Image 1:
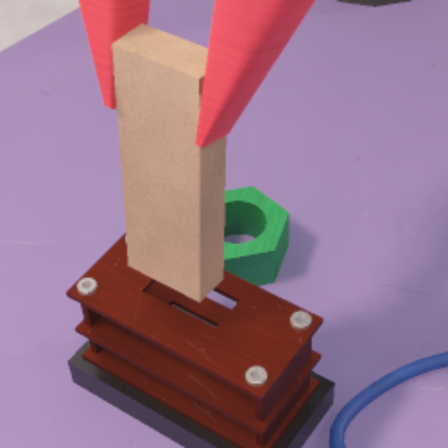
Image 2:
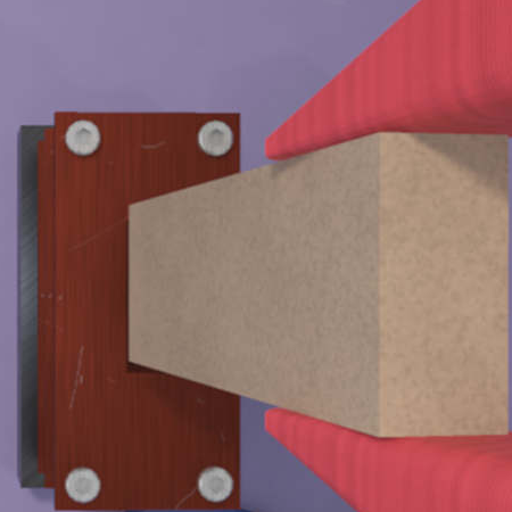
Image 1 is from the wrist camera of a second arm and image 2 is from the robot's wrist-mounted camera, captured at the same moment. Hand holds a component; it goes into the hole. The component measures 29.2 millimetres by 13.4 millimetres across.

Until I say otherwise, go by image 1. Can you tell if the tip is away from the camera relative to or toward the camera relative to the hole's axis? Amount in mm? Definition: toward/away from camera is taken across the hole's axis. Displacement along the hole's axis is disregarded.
Toward, 0.5 mm
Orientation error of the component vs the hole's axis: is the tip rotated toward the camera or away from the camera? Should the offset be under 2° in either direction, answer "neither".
Toward
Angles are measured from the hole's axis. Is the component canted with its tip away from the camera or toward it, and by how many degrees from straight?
Tip toward the camera, 4.0°
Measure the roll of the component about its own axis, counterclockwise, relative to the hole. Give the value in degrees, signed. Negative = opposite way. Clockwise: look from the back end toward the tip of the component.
0.0
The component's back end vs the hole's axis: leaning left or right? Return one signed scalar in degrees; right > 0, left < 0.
3.7
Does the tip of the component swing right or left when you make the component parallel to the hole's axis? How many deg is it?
Right, 3.7°
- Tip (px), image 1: [175, 272]
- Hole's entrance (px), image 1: [190, 295]
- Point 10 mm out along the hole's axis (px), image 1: [188, 276]
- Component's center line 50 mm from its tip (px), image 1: [172, 150]
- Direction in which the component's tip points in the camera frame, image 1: [0.00, 0.71, 0.71]
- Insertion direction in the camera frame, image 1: [0.06, 0.65, 0.76]
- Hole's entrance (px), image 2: [163, 296]
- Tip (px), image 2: [163, 283]
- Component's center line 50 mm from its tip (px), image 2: [284, 283]
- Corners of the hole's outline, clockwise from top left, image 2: [126, 220], [200, 221], [200, 372], [126, 372]
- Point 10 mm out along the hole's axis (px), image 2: [175, 297]
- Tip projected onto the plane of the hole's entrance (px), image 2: [148, 283]
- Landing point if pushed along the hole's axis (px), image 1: [178, 297]
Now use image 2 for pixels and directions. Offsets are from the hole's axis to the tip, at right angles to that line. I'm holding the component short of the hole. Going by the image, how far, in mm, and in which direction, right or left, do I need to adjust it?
3.0 mm, right
